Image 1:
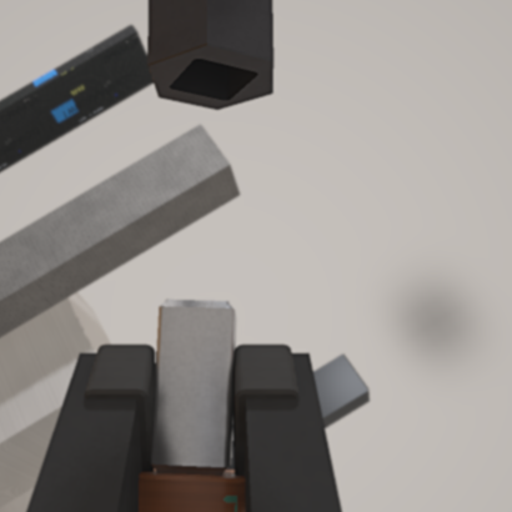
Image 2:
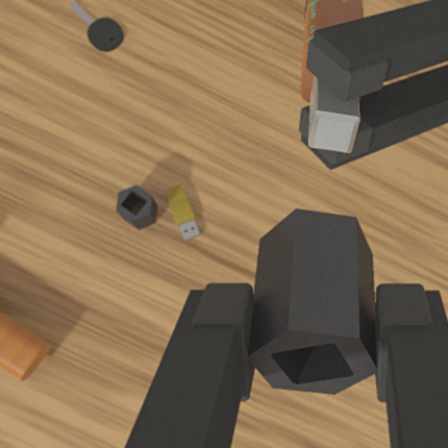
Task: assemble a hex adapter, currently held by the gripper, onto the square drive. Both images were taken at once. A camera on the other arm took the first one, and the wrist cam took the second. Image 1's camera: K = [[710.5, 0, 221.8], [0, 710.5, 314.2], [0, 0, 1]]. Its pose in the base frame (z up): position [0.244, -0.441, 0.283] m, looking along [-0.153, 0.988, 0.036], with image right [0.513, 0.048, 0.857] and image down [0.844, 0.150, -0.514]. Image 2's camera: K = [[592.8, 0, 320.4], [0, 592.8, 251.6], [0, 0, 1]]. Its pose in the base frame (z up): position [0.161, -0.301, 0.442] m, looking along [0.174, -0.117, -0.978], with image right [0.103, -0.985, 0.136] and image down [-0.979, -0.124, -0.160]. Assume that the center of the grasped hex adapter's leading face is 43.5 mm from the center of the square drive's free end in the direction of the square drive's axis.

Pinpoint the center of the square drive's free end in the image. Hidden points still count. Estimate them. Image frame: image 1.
(199, 304)
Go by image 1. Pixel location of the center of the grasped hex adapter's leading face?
(213, 80)
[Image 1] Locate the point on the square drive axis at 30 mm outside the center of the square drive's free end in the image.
(207, 140)
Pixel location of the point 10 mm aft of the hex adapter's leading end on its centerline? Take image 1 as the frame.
(212, 31)
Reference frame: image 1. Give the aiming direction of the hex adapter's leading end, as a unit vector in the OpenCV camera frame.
[0.01, 0.99, -0.15]
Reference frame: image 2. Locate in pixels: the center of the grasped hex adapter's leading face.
(317, 245)
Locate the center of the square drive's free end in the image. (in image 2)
(333, 135)
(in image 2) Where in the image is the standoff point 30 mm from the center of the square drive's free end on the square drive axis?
(334, 208)
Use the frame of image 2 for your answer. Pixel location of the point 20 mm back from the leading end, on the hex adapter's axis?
(314, 318)
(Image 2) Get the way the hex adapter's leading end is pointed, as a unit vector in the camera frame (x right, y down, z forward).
[0.02, -0.76, 0.65]
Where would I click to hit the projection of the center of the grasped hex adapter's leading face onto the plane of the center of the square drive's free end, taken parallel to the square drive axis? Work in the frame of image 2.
(319, 132)
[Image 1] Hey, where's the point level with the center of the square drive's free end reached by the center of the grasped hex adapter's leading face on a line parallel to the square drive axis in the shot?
(202, 308)
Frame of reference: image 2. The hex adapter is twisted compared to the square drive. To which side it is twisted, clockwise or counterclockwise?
Counterclockwise
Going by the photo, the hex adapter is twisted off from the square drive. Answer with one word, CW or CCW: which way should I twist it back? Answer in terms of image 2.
CW
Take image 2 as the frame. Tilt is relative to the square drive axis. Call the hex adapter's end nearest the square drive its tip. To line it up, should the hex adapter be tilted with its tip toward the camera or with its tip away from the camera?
Tilt it 2.6° with its tip away from the camera.
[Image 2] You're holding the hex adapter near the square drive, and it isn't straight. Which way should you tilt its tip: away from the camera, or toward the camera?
away
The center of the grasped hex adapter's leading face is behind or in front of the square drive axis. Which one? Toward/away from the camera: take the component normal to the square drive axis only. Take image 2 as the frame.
in front
